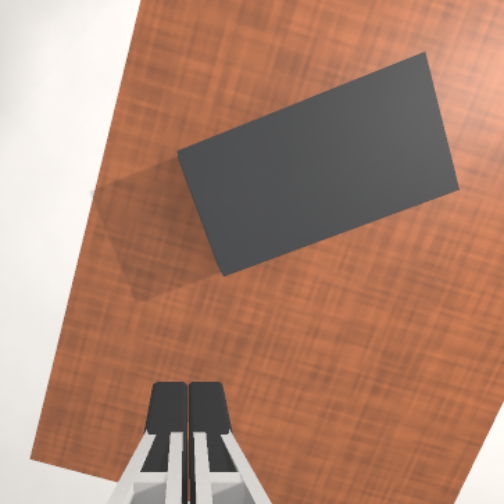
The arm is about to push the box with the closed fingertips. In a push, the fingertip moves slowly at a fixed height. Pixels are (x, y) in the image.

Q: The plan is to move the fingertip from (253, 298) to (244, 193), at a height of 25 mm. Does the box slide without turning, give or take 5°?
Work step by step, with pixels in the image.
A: In the image, it goes mostly up.
The center of mass is at (305, 173).
The push's line passes left of the center of mass.
Pushing up, left of the center of mass, turns it clockwise.
Answer: No.
